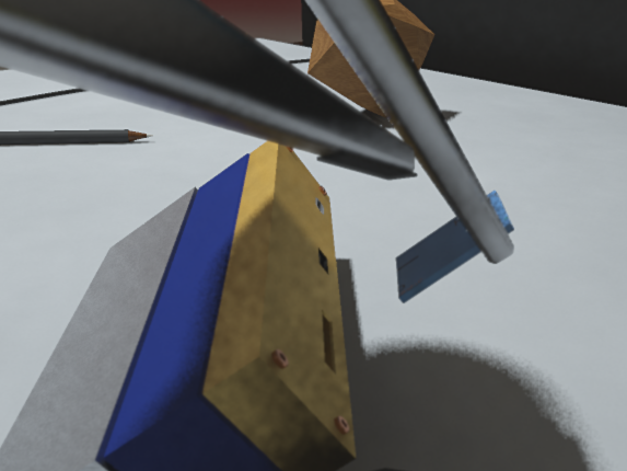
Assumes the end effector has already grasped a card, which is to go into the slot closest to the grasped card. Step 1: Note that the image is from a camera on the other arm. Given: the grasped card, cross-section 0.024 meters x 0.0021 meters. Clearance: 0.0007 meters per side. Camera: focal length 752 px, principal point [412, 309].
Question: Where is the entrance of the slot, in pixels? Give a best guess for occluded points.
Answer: [328, 340]

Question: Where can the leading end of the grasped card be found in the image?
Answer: [398, 279]

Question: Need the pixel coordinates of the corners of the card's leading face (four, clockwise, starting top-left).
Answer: [395, 257], [399, 263], [403, 304], [397, 297]

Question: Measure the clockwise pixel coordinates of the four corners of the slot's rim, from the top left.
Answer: [323, 311], [330, 320], [334, 372], [325, 362]

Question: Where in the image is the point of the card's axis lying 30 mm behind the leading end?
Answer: [497, 213]

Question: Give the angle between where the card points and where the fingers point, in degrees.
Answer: 86°

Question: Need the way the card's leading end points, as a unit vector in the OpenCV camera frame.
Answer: [-0.81, 0.54, 0.23]

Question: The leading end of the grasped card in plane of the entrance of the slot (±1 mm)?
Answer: No

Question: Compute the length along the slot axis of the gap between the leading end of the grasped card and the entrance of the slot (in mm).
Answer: 23 mm

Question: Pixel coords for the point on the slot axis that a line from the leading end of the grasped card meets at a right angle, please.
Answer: [402, 291]

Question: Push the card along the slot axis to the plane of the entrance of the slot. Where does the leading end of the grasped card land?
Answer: [327, 326]

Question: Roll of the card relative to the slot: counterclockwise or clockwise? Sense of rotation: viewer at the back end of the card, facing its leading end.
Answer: Clockwise

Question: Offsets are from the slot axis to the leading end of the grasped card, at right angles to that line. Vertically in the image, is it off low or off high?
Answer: High

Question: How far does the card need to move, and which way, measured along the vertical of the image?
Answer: 3 mm toward the bottom

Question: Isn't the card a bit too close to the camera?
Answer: No

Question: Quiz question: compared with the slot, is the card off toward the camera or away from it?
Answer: Away from it

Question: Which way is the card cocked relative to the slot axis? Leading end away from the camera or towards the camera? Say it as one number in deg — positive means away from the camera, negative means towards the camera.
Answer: 4

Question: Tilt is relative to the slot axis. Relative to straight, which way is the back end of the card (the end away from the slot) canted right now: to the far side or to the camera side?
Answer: Camera side
